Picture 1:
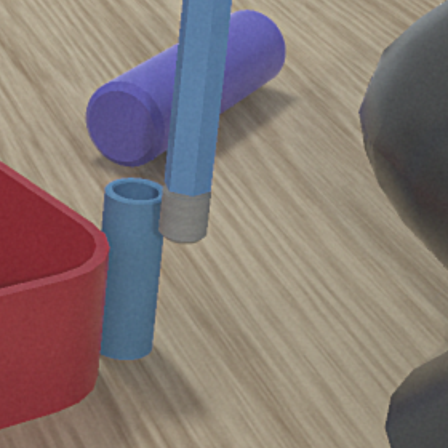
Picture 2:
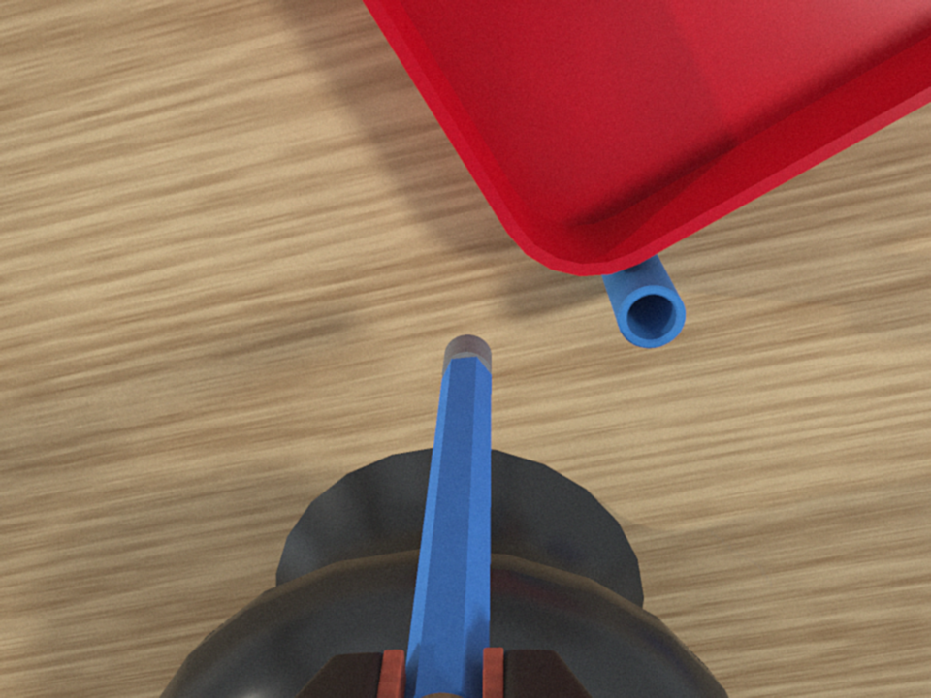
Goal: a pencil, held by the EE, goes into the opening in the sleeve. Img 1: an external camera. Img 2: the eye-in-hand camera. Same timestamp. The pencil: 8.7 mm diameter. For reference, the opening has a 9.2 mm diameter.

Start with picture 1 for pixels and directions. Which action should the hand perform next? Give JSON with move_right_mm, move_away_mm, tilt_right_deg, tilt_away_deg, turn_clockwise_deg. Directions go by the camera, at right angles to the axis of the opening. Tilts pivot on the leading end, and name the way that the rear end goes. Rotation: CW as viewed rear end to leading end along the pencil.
{"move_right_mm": -9.5, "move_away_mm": 33.1, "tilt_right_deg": 0, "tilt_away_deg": 0, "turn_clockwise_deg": 0}

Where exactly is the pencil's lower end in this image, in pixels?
(182, 236)

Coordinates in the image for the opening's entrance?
(136, 189)

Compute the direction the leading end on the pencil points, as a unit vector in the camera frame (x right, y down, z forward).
[-0.08, 0.94, 0.34]

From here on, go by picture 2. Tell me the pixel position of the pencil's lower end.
(468, 354)

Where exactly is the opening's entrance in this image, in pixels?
(651, 318)

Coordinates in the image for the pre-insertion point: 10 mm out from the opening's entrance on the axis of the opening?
(660, 339)

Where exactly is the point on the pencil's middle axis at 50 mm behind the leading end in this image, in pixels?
(457, 509)

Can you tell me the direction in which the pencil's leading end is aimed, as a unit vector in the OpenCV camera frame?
[0.03, -0.40, 0.91]

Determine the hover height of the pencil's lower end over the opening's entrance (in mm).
6.4 mm

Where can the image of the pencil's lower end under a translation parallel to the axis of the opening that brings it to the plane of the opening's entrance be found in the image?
(469, 340)

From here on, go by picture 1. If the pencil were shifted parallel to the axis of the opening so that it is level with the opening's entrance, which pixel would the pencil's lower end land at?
(178, 267)
